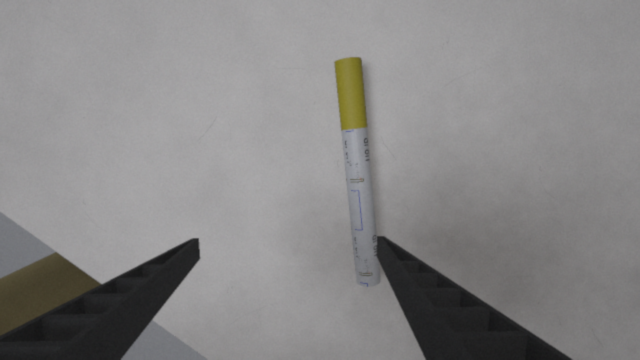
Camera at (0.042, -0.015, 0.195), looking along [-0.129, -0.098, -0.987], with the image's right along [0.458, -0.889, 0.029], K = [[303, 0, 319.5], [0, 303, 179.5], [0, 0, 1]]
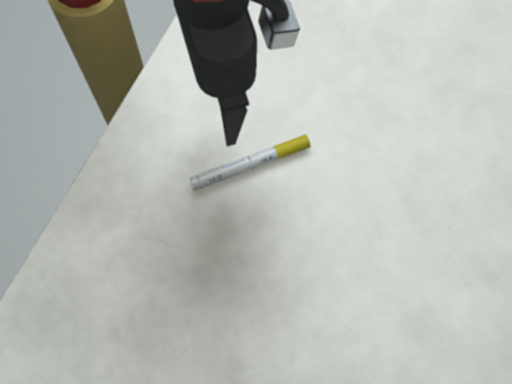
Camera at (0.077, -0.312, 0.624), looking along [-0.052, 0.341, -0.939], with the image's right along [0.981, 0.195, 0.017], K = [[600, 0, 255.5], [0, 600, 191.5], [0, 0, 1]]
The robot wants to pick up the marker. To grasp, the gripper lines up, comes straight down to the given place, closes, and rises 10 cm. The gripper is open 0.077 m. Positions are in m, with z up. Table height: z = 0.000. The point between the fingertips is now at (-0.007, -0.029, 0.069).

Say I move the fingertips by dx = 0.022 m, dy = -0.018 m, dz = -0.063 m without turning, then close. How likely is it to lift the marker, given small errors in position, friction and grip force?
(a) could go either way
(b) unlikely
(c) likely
c
